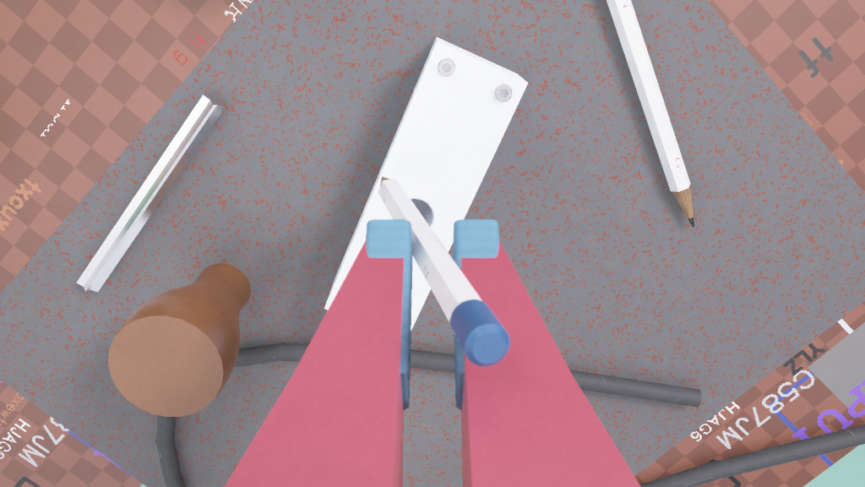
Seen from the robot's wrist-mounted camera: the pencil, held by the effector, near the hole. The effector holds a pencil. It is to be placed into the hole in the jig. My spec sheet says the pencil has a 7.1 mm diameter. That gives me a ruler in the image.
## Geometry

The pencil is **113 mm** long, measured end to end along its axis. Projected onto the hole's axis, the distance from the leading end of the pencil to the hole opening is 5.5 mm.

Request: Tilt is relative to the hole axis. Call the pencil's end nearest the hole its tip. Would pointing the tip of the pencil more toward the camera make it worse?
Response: No
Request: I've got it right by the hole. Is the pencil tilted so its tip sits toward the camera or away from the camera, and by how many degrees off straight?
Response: Tip away from the camera, 3°
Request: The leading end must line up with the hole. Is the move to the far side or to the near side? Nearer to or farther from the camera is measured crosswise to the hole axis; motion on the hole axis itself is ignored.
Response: Far side
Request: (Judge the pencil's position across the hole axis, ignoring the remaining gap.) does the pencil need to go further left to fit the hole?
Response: no
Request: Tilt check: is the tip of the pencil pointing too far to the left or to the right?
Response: left
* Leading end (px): (382,177)
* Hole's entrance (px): (414,217)
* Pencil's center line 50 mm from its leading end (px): (412,225)
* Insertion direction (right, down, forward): [0.00, -0.33, 0.94]
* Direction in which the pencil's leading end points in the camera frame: [-0.21, -0.31, 0.93]
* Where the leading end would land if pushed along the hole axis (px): (383,173)
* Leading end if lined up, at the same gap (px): (414,222)
